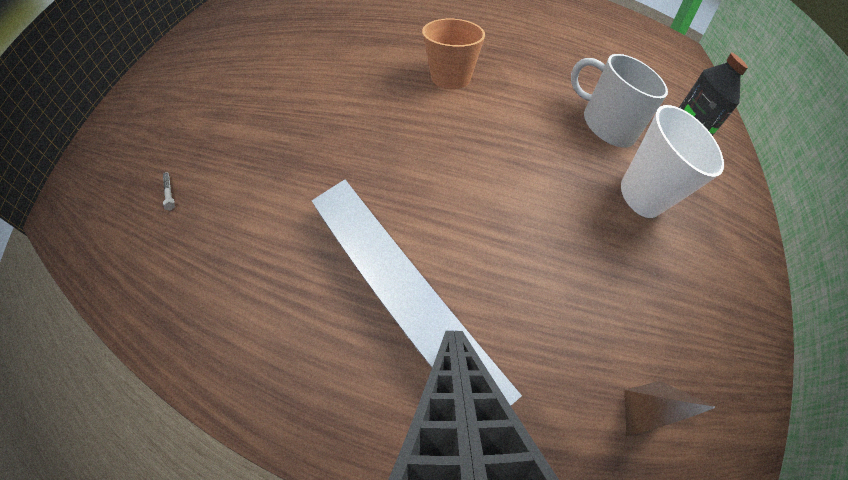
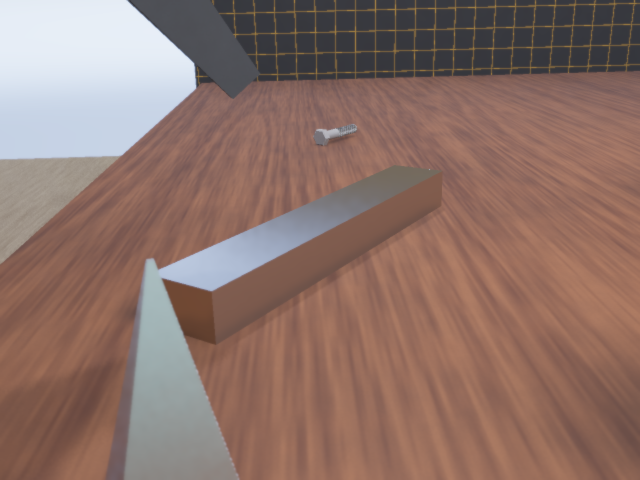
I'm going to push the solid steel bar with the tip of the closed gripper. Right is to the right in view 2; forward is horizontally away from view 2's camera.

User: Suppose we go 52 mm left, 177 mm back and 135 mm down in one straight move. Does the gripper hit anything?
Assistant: Yes
